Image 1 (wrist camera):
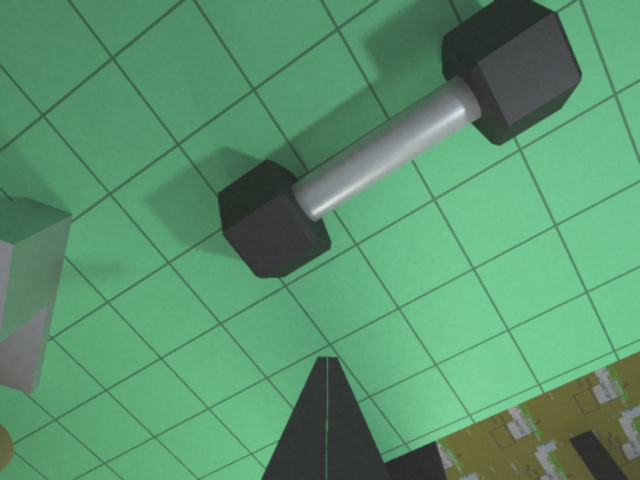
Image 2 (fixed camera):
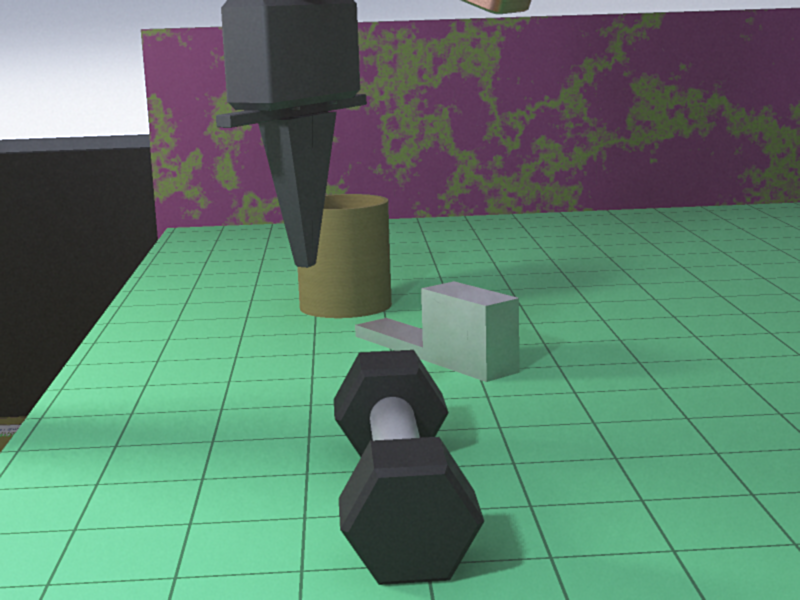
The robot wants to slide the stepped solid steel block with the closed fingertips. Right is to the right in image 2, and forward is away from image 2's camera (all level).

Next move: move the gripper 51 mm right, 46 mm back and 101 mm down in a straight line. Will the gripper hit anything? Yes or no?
Yes
